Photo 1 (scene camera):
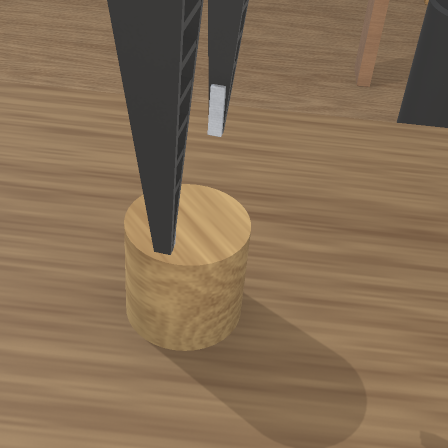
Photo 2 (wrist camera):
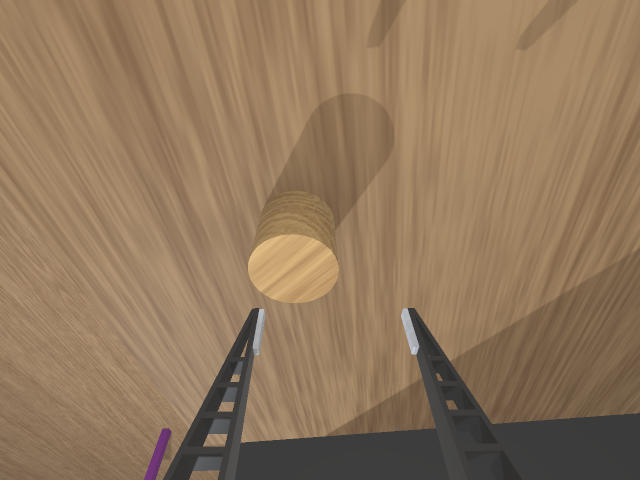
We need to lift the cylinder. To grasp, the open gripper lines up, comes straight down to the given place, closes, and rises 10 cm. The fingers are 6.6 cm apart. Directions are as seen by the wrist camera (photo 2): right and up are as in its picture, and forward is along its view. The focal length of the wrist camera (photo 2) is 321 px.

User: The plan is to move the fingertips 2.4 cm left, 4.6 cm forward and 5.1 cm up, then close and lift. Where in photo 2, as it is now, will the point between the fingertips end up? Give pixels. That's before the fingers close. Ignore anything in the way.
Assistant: (291, 213)

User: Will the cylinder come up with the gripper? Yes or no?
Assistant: No

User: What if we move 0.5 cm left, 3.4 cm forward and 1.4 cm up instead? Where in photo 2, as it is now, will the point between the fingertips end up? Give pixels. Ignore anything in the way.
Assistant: (322, 275)

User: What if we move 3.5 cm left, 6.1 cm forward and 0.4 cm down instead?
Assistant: (277, 297)

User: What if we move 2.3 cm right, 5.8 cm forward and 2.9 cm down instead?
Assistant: (364, 336)

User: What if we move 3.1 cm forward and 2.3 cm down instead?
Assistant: (331, 339)
